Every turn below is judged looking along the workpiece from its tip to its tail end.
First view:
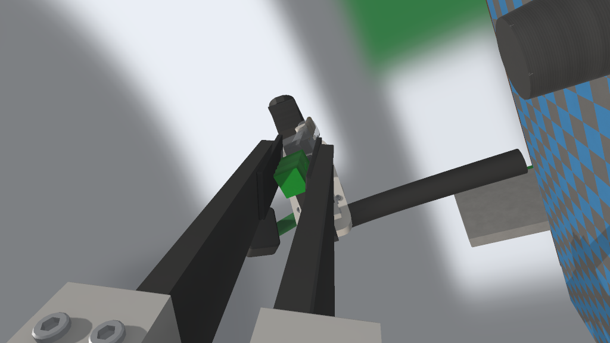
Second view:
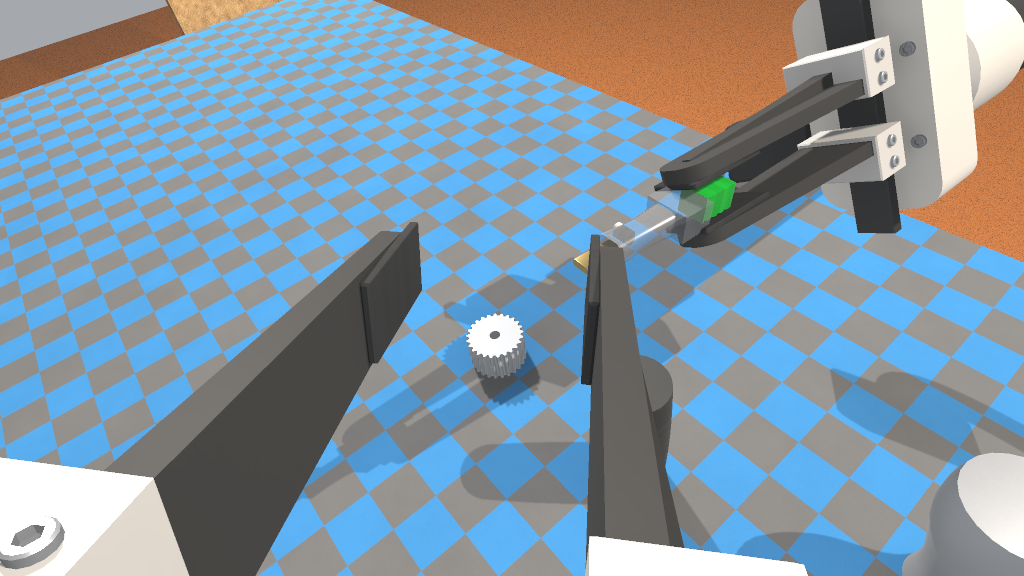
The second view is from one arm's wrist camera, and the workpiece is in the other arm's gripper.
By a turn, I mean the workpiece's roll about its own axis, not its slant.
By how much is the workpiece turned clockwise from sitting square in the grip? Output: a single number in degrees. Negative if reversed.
29
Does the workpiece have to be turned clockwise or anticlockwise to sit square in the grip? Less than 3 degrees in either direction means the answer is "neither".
anticlockwise
